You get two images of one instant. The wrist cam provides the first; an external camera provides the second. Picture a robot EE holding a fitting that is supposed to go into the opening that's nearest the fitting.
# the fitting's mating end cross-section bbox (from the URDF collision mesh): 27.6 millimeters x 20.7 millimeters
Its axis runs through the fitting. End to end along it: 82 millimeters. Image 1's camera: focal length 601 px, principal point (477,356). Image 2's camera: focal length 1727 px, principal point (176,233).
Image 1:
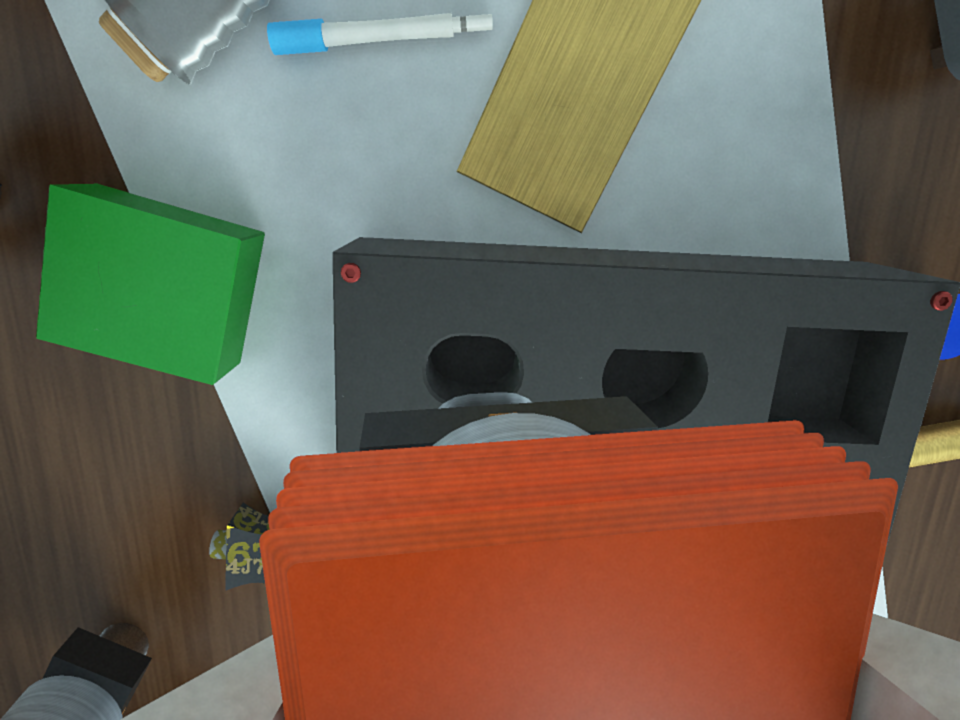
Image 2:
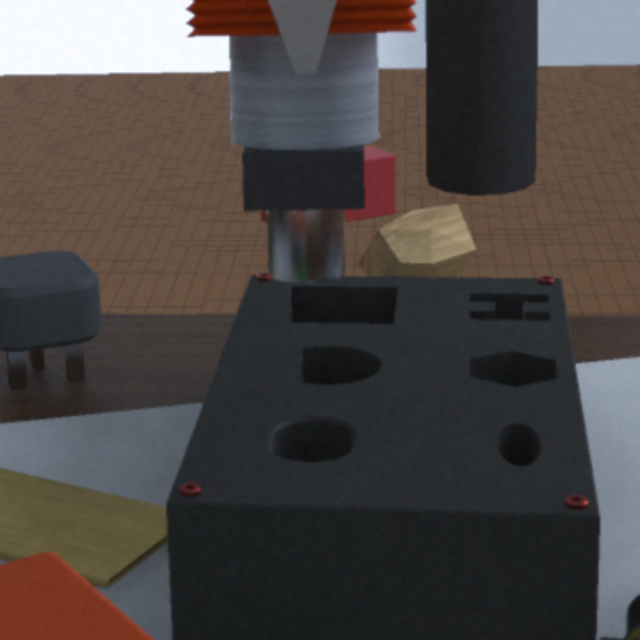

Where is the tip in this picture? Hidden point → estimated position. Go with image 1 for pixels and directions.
(485,433)
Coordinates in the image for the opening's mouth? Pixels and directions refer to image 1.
(473,371)
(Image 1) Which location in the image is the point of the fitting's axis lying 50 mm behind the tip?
(529,569)
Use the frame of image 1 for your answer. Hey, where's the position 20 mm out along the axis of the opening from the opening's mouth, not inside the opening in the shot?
(473,394)
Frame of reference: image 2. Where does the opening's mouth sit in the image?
(312,438)
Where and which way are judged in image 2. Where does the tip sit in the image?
(307,272)
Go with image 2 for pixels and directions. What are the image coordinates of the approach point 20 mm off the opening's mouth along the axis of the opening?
(311,370)
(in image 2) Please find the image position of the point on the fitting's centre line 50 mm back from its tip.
(303,87)
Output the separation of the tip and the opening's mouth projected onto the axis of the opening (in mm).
47.4 mm
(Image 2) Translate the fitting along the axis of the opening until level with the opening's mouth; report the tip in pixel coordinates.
(310,434)
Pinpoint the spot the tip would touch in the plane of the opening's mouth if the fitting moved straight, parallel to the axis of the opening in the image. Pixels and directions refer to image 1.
(481,369)
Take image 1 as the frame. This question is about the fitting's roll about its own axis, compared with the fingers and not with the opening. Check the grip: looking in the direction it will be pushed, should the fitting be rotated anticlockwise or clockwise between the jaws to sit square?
It should be rotated anticlockwise between the jaws.
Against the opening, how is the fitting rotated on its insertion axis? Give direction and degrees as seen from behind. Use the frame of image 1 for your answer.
Anticlockwise 4°
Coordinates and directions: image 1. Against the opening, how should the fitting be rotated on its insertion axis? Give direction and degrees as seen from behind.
Clockwise 4°
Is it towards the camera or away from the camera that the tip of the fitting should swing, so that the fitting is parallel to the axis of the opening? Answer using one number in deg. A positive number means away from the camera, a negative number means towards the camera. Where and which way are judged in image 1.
0
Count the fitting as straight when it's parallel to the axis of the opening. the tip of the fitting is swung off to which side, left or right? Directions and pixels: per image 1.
left
